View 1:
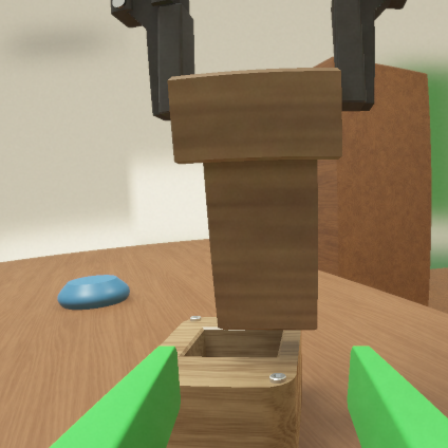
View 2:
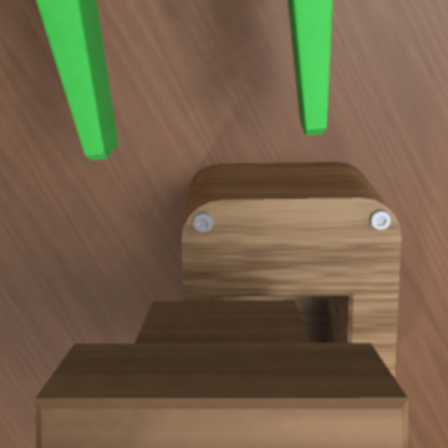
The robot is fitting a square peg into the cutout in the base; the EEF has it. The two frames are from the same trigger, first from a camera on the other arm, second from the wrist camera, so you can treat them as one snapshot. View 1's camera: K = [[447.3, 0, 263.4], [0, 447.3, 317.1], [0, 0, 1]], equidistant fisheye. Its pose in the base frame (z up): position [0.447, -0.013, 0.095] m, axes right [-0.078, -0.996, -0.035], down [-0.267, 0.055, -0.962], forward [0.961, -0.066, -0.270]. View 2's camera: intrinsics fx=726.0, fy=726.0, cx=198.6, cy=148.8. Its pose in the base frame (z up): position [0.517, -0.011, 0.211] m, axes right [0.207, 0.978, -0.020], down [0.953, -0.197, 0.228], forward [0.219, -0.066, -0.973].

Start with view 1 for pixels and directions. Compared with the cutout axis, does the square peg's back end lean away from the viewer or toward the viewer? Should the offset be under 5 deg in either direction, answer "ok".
Toward
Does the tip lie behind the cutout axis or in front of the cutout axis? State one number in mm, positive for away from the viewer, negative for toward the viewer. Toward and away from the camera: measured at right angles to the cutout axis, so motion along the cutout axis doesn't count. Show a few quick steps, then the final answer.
View 1: tip at (271, 309), cutout at (236, 340)
View 2: tip at (224, 369), cutout at (280, 359)
Let g be the gap along the axis, d the offset away from view 1's camera, and s the offset to the right in view 1
s ≈ 14.0 mm
In view 1 it looks 10.8 mm out along the axis: 0.95 g + 0.32 d - 0.01 s = 10.8
In view 2 it looks 0.1 mm out along the axis: 0.5 g + 0.87 d - 0.02 s = 0.1
Solving: g = 14.1 mm, d = -7.7 mm
So: -7.7
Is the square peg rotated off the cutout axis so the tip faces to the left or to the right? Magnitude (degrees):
Right, 1 deg
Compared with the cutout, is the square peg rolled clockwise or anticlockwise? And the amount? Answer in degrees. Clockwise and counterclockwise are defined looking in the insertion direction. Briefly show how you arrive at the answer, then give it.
Across its tip, its midline runs from (229, 309) to (313, 309)
Matched to the cutout, that would run from (229, 309) to (313, 309)
So it's rolled about 0°
So: 0 deg
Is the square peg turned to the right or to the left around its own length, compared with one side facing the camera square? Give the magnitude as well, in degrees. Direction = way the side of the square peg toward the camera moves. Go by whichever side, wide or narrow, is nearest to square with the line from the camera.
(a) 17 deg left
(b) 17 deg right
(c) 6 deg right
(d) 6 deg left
d
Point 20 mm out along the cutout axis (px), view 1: (233, 291)
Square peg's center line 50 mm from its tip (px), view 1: (265, 174)
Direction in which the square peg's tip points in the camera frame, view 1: [0.04, 0.89, 0.46]
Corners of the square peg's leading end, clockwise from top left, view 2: (158, 304), (288, 303), (290, 433), (160, 433)
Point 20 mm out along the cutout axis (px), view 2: (288, 403)
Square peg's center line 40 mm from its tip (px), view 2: (223, 439)
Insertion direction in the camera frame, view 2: [0.02, -0.23, 0.97]
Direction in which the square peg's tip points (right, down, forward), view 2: [0.04, -0.03, 1.00]
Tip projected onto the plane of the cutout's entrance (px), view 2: (223, 340)
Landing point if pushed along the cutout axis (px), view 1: (272, 345)
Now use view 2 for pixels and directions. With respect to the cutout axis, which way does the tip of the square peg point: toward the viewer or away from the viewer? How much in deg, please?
Away, 12 deg
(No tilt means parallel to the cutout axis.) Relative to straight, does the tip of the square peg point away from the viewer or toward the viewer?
away
